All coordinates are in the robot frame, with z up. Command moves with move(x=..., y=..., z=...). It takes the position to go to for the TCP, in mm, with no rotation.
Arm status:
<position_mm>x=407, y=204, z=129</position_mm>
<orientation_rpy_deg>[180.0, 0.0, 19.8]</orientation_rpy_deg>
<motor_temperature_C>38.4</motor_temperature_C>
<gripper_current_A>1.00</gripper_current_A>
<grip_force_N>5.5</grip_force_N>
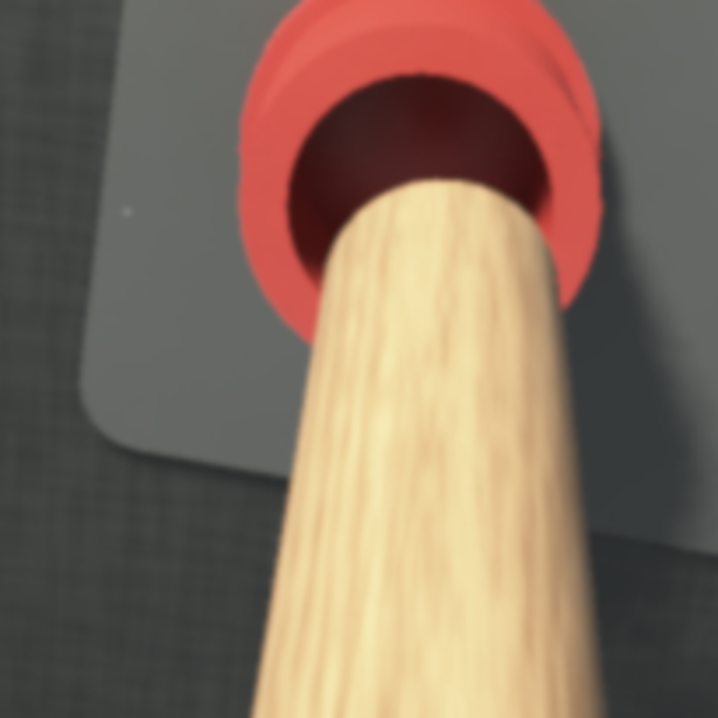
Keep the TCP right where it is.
move(x=407, y=204, z=129)
